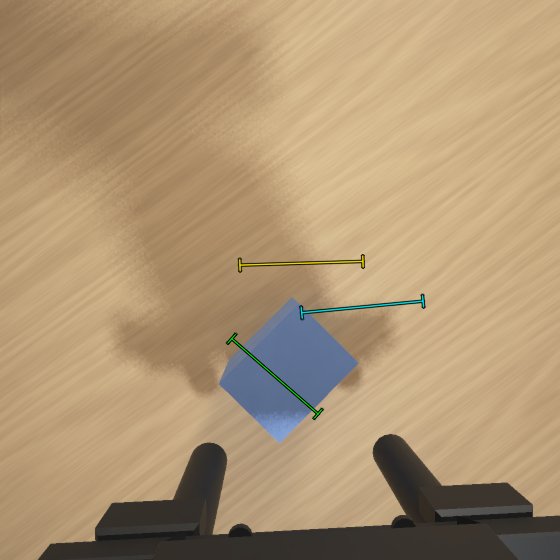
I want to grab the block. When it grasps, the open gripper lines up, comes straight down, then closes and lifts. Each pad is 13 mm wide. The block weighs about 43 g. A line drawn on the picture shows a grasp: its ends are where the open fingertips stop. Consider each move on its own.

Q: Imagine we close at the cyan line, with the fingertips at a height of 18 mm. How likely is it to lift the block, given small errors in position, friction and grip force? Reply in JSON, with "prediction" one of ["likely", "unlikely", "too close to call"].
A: {"prediction": "unlikely"}

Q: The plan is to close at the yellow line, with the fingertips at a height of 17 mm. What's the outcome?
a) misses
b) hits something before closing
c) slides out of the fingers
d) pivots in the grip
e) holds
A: a
